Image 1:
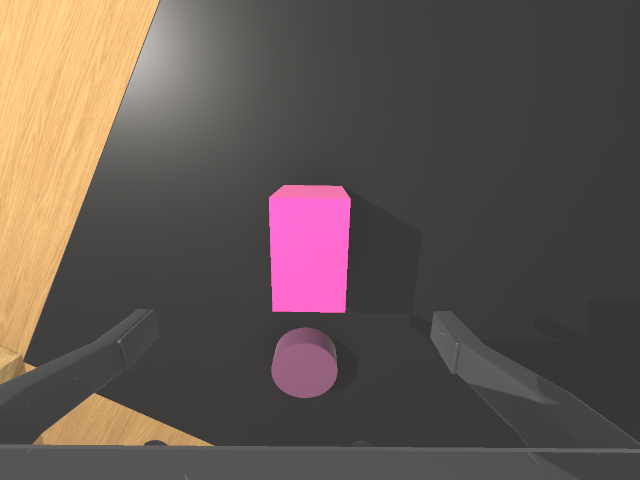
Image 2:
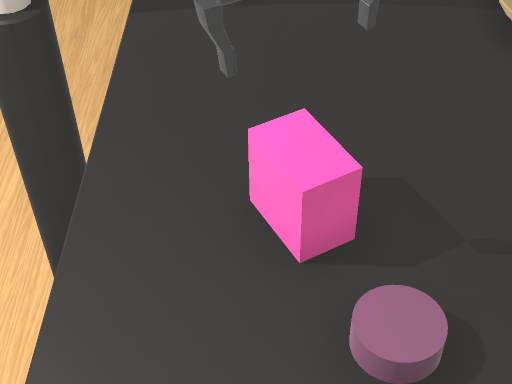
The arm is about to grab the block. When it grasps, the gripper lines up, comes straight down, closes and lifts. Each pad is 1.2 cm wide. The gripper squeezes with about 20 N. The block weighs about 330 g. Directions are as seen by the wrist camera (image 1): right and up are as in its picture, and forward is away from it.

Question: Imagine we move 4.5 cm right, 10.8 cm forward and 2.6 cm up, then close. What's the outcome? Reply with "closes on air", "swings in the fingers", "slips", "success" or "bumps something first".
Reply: bumps something first

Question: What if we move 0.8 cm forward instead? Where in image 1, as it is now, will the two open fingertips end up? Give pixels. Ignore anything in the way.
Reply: (169, 316) and (423, 318)

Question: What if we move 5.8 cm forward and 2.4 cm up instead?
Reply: (212, 254) and (393, 255)

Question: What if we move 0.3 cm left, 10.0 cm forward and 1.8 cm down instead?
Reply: (229, 308) and (374, 309)

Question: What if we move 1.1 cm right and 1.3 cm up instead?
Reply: (186, 289) and (460, 290)
